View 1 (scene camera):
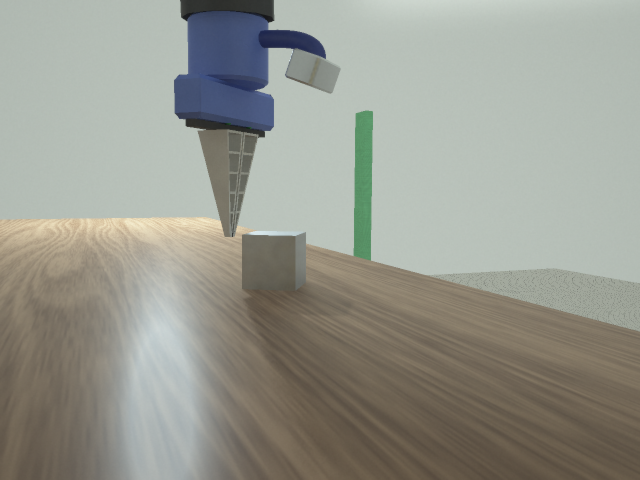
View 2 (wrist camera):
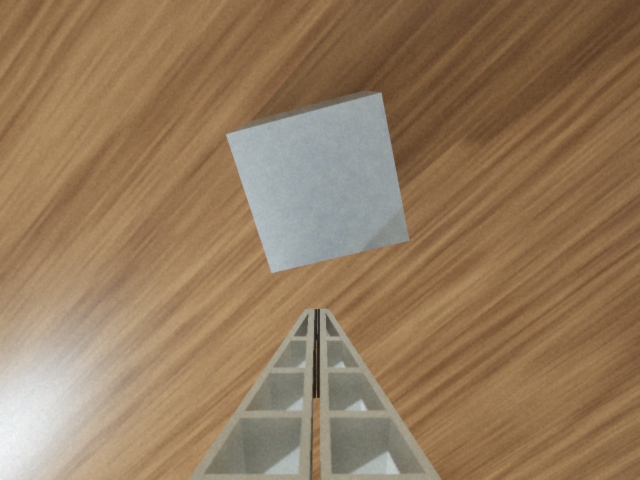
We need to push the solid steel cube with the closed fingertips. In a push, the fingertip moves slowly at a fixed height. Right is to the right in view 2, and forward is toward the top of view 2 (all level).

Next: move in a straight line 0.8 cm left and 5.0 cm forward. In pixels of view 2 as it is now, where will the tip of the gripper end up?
(289, 171)

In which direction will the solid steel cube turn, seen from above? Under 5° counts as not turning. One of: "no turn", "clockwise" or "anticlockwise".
clockwise
